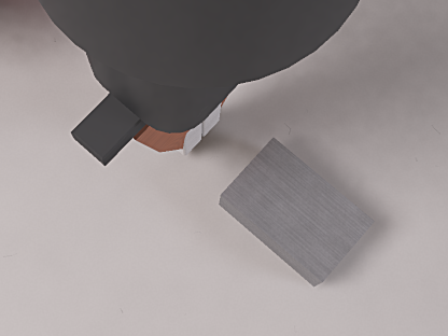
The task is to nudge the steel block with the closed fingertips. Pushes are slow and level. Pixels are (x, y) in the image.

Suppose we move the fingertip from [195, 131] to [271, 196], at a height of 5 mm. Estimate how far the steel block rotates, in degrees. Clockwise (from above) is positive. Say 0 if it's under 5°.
0
